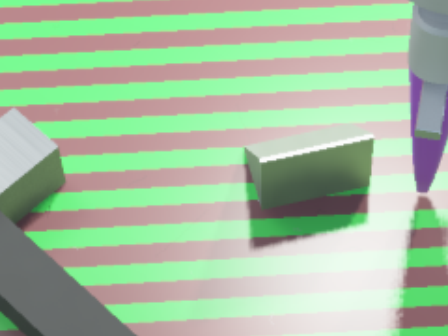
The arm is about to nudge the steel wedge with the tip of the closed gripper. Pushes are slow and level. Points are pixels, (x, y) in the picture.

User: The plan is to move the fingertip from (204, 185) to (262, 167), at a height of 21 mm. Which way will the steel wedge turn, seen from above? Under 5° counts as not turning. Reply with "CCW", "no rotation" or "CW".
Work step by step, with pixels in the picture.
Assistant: In the picture, it goes mostly right.
The center of mass is at (309, 159). Projected to the push's height, it's at (310, 152).
The push's line passes through the center of mass.
Pushing right, through the center of mass, slides it with almost no turn.
Answer: no rotation
